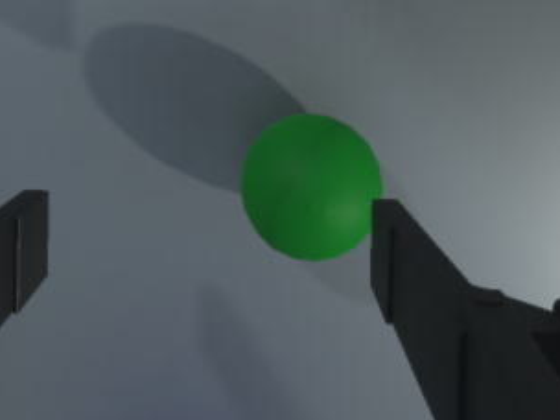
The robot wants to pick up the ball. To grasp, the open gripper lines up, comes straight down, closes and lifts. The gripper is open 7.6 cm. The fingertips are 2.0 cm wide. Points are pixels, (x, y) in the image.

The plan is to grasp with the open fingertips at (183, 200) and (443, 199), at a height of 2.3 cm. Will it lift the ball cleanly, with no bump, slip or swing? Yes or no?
Yes
